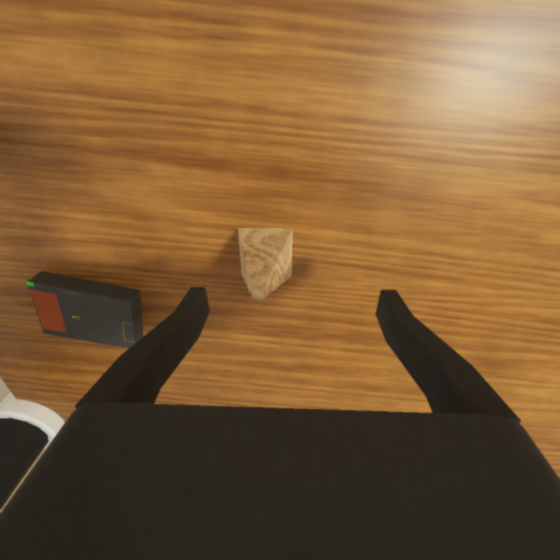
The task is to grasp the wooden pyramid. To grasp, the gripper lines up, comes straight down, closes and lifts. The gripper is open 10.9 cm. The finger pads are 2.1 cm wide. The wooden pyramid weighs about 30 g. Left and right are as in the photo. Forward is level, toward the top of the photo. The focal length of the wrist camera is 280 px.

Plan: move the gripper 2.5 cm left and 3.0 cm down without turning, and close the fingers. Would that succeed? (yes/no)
yes

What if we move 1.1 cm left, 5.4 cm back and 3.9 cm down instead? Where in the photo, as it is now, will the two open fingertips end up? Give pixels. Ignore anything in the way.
[216, 322] and [341, 325]

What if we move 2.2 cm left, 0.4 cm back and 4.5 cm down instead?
[196, 269] and [333, 271]

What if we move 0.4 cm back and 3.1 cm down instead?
[219, 280] and [366, 282]

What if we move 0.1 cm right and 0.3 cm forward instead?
[209, 296] and [380, 299]
